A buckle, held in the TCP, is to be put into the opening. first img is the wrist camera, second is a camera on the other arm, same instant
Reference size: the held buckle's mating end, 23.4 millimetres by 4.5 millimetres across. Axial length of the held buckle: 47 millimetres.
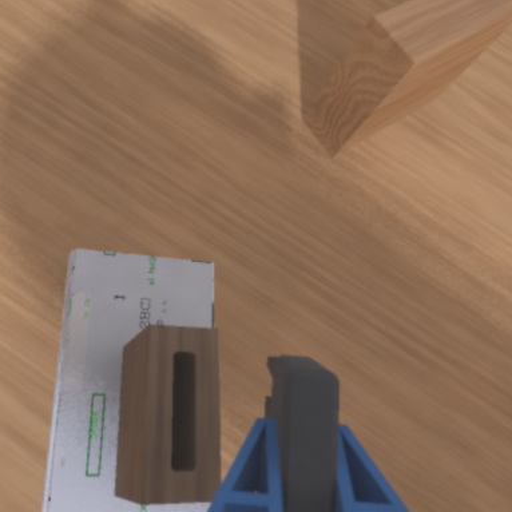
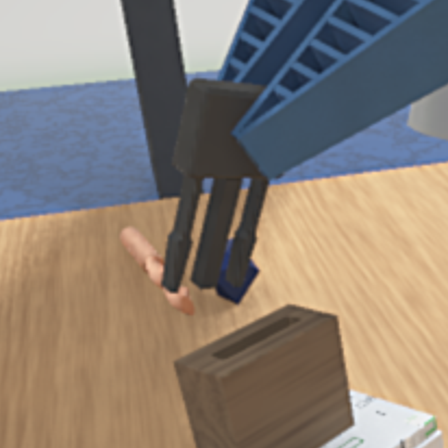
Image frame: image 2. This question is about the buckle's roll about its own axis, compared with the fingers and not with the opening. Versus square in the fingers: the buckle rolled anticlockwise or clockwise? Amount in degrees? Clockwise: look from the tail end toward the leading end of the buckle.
0°

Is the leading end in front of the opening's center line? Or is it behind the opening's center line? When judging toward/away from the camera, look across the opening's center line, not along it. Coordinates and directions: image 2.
Behind

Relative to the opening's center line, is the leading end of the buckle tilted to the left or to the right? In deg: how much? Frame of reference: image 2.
Left, 24°

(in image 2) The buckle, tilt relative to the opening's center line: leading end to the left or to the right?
Left

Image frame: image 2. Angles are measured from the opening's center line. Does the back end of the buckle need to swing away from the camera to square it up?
Yes

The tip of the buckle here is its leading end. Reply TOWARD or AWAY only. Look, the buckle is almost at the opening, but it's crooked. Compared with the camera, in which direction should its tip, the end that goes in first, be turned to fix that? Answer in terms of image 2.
TOWARD

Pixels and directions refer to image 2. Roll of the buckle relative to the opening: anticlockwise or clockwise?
Clockwise

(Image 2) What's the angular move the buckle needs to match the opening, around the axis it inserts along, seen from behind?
3 degrees counterclockwise
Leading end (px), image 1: [275, 407]
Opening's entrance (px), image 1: [184, 408]
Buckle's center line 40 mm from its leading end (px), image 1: [301, 464]
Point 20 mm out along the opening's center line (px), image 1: [215, 400]
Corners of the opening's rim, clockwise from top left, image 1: [173, 351], [195, 352], [195, 471], [171, 471]
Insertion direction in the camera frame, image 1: [-0.34, 0.42, 0.84]
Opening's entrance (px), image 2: [257, 336]
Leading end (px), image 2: [202, 285]
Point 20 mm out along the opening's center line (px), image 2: [240, 254]
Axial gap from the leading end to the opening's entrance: 0.010 m
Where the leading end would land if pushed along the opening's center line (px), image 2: [211, 322]
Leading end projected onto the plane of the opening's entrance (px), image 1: [256, 410]

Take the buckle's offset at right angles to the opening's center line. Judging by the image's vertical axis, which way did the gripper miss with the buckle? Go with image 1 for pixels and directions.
Down

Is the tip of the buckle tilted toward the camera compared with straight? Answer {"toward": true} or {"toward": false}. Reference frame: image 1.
{"toward": false}

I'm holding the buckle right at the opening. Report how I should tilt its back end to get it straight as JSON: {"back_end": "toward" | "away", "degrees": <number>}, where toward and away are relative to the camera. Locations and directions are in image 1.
{"back_end": "away", "degrees": 23}
